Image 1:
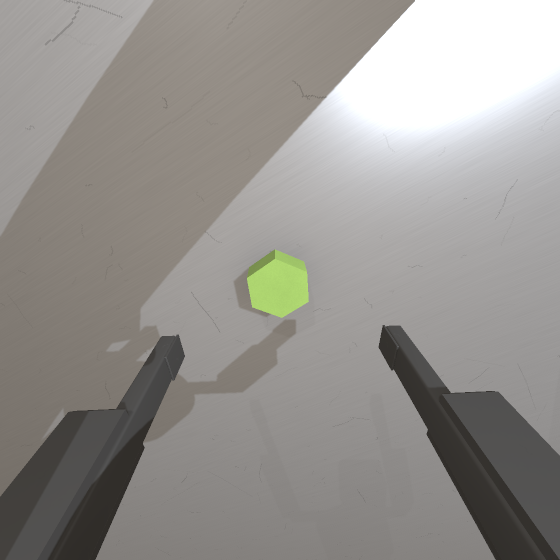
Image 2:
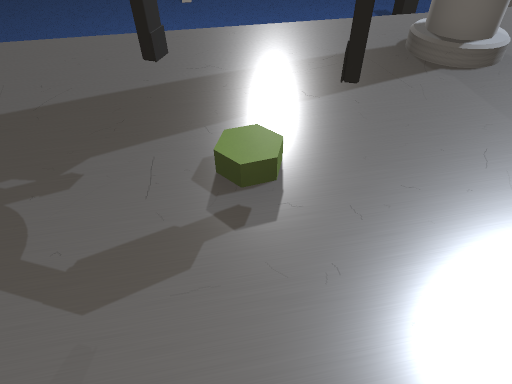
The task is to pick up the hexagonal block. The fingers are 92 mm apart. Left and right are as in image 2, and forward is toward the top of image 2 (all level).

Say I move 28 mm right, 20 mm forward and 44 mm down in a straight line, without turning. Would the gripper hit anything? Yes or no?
No
